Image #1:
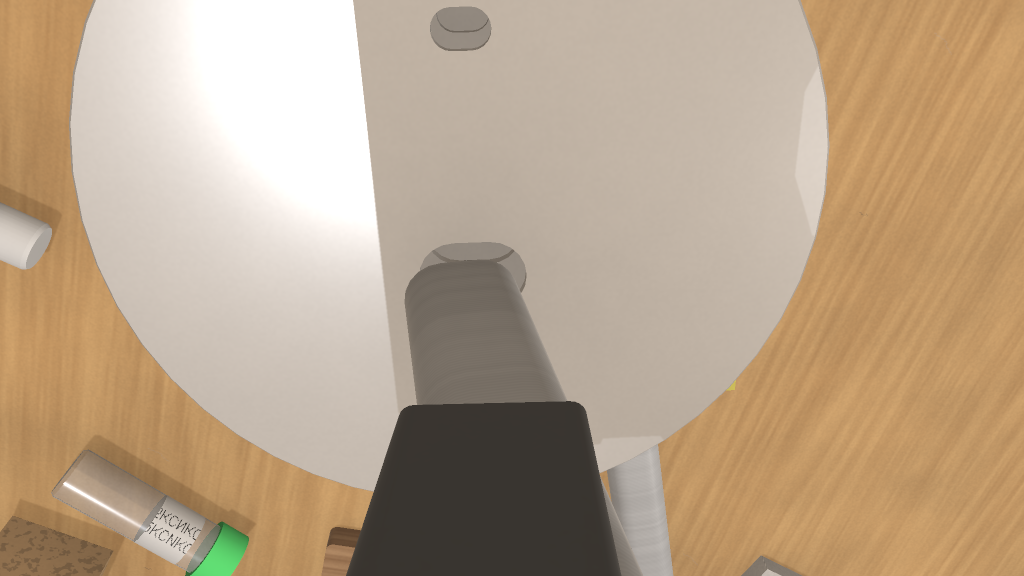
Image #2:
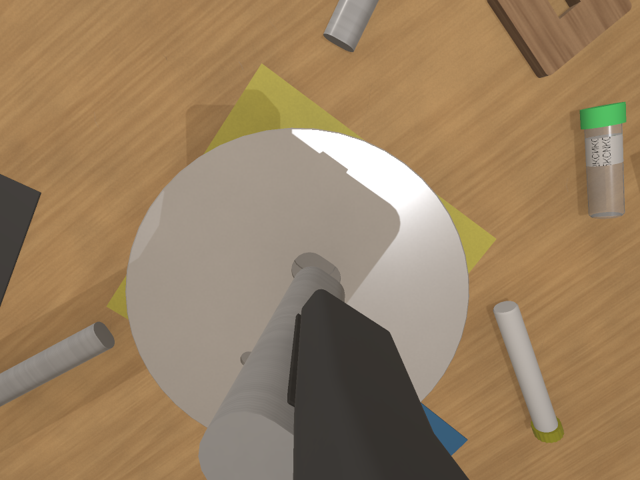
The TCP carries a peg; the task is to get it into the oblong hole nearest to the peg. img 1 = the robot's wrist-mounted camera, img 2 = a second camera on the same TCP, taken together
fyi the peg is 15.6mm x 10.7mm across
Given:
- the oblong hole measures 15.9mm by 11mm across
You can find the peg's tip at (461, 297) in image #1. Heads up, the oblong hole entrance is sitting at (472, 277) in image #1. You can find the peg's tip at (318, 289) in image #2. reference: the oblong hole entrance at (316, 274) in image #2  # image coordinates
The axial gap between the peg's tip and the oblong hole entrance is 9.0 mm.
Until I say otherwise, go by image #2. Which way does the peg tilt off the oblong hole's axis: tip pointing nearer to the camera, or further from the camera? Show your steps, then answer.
If it were straight, the peg would be seen about 20° from end-on
It's seen about 16° from end-on
Its rear end leans 20 - 16 = 4° nearer to the camera, so its tip points further from the camera
So: Further
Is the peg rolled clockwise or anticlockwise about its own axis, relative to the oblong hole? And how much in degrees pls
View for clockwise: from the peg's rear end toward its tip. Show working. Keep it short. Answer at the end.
Across its tip, its midline runs from (296, 274) to (340, 305)
Matched to the oblong hole, that would run from (296, 274) to (340, 305)
So it's rolled about 0°
So: 0°
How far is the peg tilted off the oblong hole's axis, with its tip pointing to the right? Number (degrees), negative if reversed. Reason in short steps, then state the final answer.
Tip at (318, 289)
50 mm back along its center line: (294, 372)
If it were straight, that would be at (329, 393)
The difference has a component of 32.0 px to the left
At about 6.13 px/mm, that's 32.0 / 6.13 = 5.2 mm
Its rear end leans asin(5.2 / 50) = 6° that way, so its tip points to the right
So: 6
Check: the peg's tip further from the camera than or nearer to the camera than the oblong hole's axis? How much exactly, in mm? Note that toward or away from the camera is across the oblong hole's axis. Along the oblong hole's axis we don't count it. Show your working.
Image #2: tip at (318, 289), oblong hole at (316, 274)
Image #1: tip at (461, 297), oblong hole at (472, 277)
Let g be the gap along the axis, d the offset away from image #2's camera, and s the offset to the right in image #2
s ≈ 0.4 mm
In image #2 it looks 4.5 mm out along the axis: 0.3 g + 0.95 d = 4.5
In image #1 it looks 2.8 mm out along the axis: 0.41 g - 0.66 d + 0.63 s = 2.8
Solving: g = 9.2 mm, d = 1.8 mm
So: 1.8 mm further
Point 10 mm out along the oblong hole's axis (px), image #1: (472, 307)
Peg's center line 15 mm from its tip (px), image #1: (476, 349)
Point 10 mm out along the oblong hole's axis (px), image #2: (317, 285)
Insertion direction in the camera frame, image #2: [-0.04, -0.22, 0.97]
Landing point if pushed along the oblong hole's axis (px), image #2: (317, 279)
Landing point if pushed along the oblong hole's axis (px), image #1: (462, 270)
